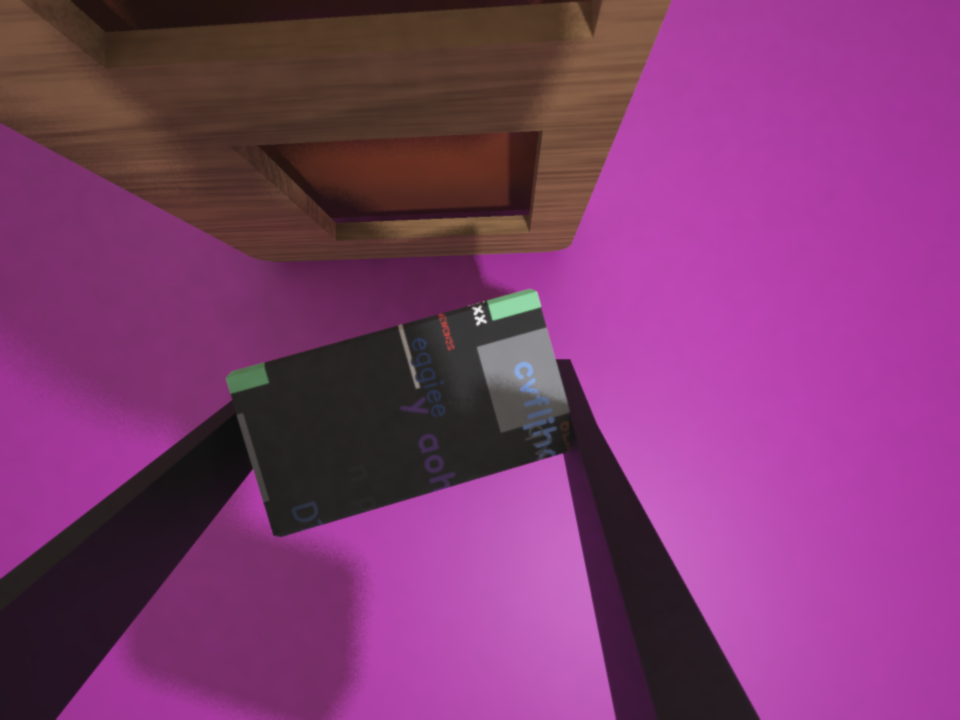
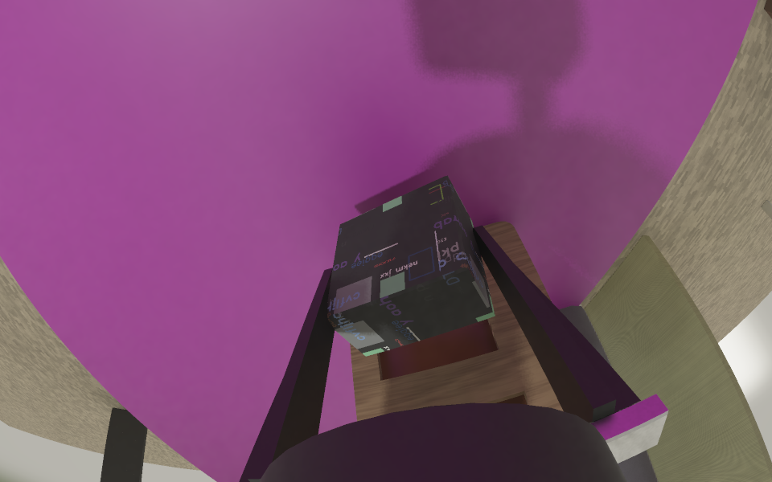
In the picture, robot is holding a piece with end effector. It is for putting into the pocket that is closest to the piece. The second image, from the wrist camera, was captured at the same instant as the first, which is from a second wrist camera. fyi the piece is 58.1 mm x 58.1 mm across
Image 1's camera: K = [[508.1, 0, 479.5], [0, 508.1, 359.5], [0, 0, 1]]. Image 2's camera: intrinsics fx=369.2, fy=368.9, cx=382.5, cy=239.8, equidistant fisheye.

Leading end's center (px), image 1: (398, 333)
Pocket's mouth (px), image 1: (413, 199)
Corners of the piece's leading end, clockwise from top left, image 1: (231, 371), (530, 288), (499, 310), (313, 362)
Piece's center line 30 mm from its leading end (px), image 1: (432, 453)
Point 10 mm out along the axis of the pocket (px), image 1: (414, 238)
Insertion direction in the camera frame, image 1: [-0.02, -1.00, 0.07]
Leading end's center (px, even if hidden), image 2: (423, 286)
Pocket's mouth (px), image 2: (428, 316)
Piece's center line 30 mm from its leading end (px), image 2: (391, 243)
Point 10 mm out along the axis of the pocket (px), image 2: (424, 306)
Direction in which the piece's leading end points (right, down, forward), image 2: [0.50, 0.65, 0.56]
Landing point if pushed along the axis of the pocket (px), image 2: (435, 323)
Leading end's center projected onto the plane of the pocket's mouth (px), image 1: (396, 191)

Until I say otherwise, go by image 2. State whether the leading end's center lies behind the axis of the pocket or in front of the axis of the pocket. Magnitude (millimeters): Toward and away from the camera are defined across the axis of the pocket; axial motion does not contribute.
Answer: In front, 5.7 mm

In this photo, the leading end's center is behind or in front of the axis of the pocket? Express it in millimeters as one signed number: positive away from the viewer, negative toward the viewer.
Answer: -5.7

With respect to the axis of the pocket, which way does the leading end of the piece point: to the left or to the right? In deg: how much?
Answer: Right, 13°

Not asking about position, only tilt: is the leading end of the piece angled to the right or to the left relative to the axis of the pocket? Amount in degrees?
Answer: Right, 13°

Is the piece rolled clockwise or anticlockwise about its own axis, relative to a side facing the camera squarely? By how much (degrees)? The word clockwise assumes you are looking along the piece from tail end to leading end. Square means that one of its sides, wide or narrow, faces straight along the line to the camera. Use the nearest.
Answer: Clockwise, 24°

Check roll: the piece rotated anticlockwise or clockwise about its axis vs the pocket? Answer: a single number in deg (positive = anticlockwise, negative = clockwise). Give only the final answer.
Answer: -6

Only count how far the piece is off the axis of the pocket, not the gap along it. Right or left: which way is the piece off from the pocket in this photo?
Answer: It's off to the right.

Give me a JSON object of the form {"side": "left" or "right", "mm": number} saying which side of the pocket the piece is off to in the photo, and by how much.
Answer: {"side": "right", "mm": 2.7}

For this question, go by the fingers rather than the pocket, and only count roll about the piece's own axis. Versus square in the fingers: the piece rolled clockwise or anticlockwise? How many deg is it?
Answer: Clockwise, 7°

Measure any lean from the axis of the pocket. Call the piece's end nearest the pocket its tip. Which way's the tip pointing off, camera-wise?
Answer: Toward the camera.

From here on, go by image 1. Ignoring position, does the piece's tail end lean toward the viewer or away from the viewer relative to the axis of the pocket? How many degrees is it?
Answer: Away, 4°

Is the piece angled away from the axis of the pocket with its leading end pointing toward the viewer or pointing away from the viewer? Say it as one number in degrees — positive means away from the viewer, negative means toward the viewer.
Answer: -4

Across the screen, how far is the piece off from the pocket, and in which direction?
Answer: 4.2 mm to the left
